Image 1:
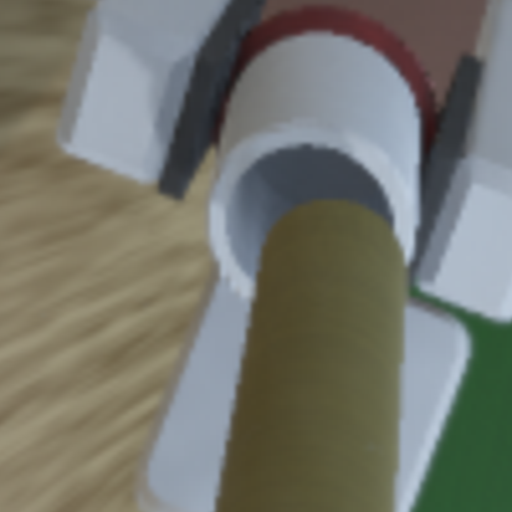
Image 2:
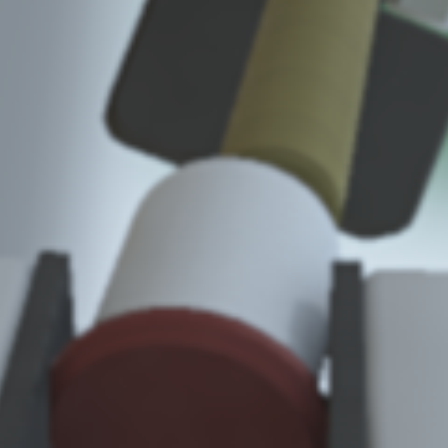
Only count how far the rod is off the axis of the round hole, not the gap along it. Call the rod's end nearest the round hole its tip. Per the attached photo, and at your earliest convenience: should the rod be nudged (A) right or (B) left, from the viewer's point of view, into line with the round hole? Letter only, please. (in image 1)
B
